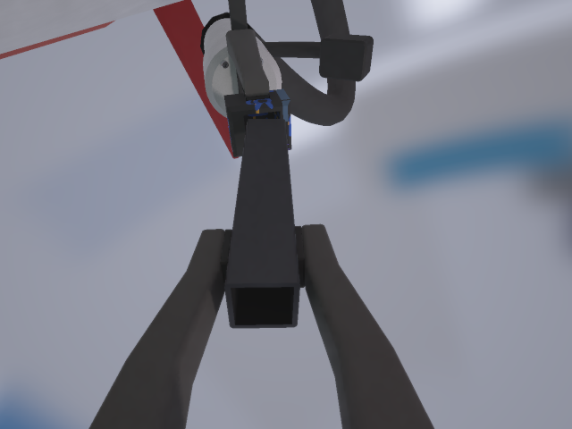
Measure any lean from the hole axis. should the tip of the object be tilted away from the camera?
no
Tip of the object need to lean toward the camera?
Yes
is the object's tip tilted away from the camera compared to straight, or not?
yes
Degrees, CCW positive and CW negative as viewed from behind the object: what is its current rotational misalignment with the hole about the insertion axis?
-3°
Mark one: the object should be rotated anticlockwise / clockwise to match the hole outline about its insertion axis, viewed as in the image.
anticlockwise
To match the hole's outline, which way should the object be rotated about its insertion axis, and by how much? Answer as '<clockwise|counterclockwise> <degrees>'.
counterclockwise 3
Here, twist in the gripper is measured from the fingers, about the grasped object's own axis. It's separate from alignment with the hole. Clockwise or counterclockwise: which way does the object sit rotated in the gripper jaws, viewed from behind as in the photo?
Clockwise
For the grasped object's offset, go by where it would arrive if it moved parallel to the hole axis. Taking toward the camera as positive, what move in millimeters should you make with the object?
-2.0 mm
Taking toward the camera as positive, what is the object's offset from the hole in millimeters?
2.0 mm
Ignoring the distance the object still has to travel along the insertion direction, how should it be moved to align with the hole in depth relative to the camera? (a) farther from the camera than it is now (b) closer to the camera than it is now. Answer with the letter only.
a
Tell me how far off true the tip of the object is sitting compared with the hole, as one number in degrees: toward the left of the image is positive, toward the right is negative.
-10°
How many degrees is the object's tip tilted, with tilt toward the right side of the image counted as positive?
10°
